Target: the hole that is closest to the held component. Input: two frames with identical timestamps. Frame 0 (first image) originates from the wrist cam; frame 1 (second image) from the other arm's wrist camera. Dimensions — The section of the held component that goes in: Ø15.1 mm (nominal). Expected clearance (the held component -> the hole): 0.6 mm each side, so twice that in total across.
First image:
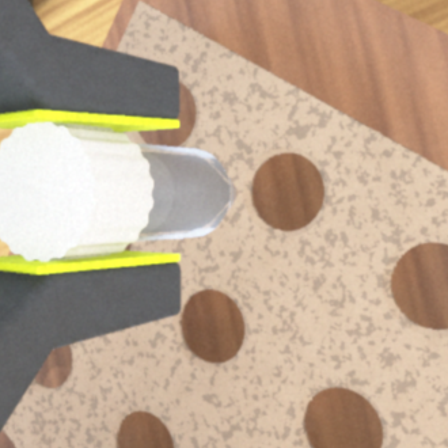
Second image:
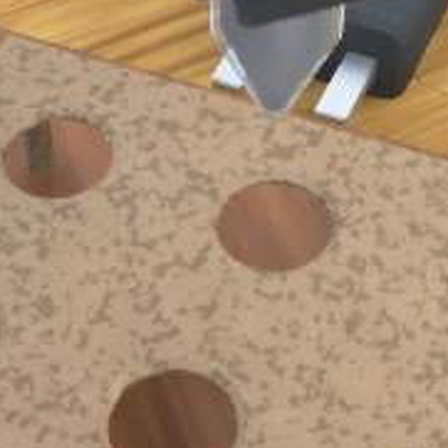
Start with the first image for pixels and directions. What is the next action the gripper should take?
It's lined up and straight, so guide it straight in.
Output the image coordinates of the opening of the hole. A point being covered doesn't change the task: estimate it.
[284, 191]
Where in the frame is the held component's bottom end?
[228, 193]
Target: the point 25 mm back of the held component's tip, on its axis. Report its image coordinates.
[154, 192]
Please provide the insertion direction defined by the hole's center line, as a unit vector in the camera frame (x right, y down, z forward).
[0.60, -0.01, 0.80]
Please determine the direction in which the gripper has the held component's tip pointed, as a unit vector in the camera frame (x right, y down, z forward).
[0.60, 0.00, 0.80]
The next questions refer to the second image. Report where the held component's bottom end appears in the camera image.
[274, 105]
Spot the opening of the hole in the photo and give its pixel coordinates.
[274, 220]
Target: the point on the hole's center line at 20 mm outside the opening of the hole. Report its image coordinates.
[276, 123]
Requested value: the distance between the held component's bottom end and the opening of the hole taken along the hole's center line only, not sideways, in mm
23.6 mm
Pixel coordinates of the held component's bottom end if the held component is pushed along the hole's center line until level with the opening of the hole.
[271, 222]
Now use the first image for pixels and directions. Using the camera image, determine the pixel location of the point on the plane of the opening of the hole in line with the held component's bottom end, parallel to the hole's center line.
[282, 193]
